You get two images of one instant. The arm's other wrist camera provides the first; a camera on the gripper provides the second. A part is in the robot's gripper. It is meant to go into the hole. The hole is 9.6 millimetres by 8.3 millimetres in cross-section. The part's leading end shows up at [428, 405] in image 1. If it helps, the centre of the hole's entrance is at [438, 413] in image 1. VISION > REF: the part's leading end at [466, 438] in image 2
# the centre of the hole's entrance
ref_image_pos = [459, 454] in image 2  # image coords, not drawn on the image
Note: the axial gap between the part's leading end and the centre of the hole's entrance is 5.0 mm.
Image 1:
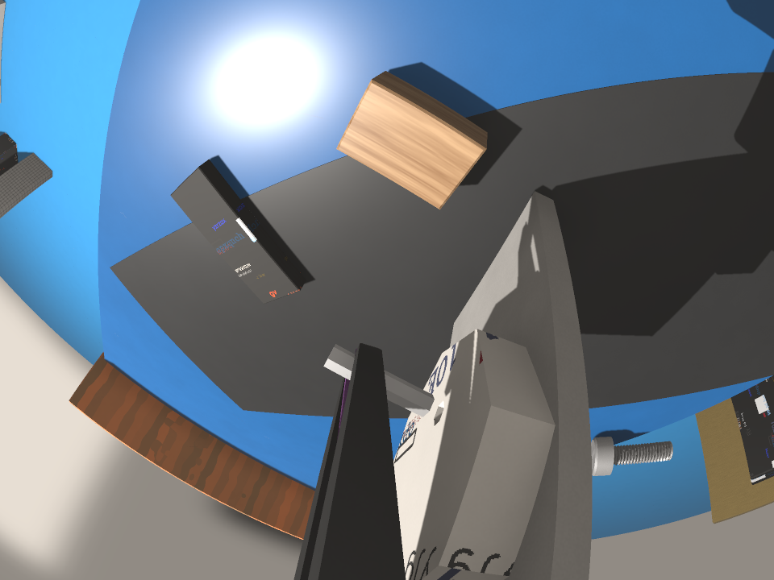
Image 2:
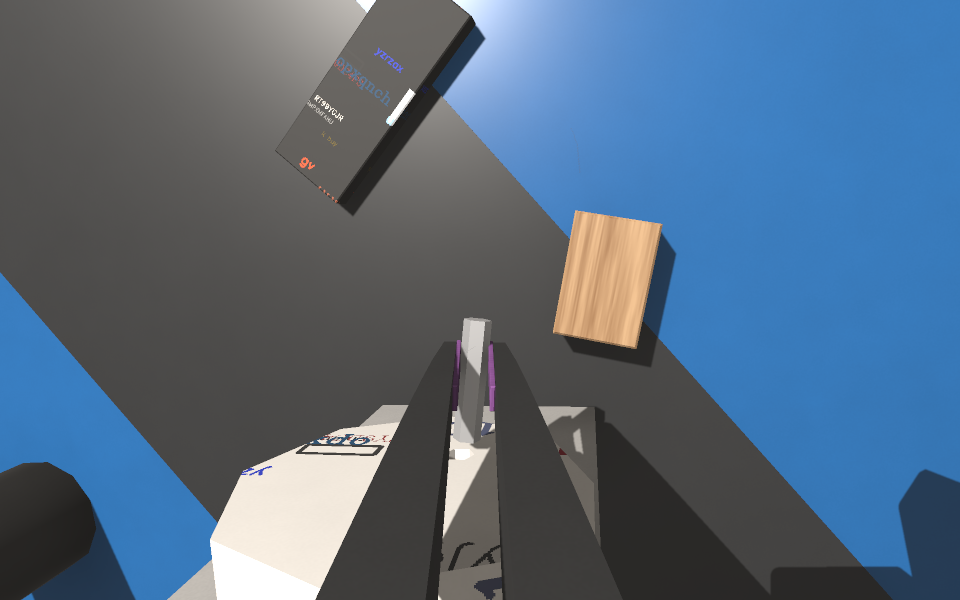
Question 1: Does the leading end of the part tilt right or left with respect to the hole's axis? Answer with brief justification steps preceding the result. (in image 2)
Leading end at [466, 438]
30 mm back along its center line: [475, 342]
If it were straight, that would be at [461, 342]
The difference has a component of 14.5 px right
At about 3.32 px/mm, that's 14.5 / 3.32 = 4.4 mm
Its rear end leans asin(4.4 / 30) = 8° that way, so its leading end points left
Answer: left

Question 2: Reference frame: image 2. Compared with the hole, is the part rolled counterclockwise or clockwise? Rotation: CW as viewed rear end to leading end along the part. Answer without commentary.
counterclockwise

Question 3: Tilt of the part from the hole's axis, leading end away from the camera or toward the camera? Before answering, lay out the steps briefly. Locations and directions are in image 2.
Leading end at [466, 438]
30 mm back along its center line: [475, 342]
If it were straight, that would be at [461, 342]
The difference has a component of 0.7 px away from the camera
At about 0.67 px/mm, that's 0.7 / 0.67 = 1.0 mm
Its rear end leans asin(1.0 / 30) = 2° that way, so its leading end points toward the camera
Answer: toward

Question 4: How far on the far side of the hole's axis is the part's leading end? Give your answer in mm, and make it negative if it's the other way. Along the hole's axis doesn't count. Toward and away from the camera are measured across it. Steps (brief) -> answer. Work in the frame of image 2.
Image 2: leading end at [466, 438], hole at [459, 454]
Image 1: leading end at [428, 405], hole at [438, 413]
Let g be the gap along the axis, d the offset away from image 2's camera, and s the offset to the right in image 2
s ≈ 2.6 mm
In image 2 it looks 4.4 mm out along the axis: 0.93 g + 0.38 d = 4.4
In image 1 it looks -1.2 mm across the axis (down is positive): -0.73 d - 0.68 s = -1.2
Solving: g = 5.0 mm, d = -0.8 mm
Answer: -0.8

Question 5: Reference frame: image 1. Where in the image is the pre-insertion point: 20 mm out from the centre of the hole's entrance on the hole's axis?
[384, 394]

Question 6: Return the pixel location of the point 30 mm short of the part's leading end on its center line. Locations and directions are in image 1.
[348, 365]

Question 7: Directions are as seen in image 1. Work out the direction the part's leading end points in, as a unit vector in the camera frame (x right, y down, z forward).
[0.87, 0.48, 0.06]

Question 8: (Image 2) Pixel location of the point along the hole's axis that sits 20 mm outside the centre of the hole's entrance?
[455, 391]

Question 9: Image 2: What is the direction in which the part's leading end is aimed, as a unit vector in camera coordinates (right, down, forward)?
[-0.09, 0.99, 0.09]

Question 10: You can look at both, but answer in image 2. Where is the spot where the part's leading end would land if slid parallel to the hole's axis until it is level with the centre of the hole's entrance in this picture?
[467, 454]

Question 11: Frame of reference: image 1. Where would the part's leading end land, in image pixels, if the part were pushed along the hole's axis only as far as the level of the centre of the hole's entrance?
[441, 410]
